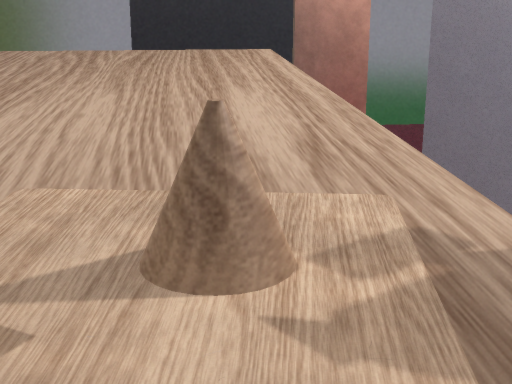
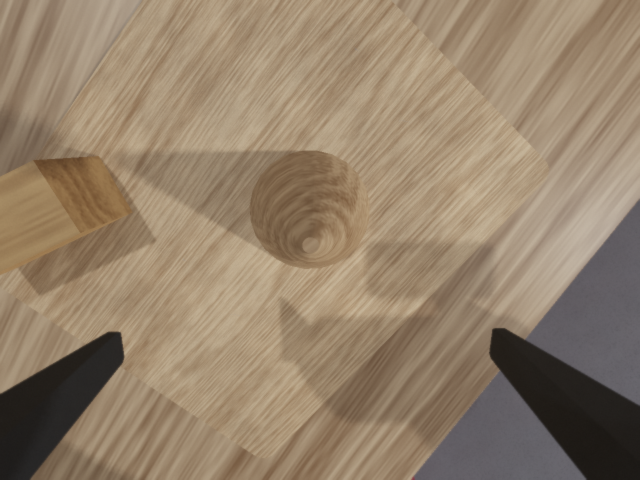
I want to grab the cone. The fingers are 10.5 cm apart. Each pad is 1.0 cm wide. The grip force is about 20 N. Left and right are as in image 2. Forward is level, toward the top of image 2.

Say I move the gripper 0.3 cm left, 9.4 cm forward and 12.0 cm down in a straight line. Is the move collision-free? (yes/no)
yes
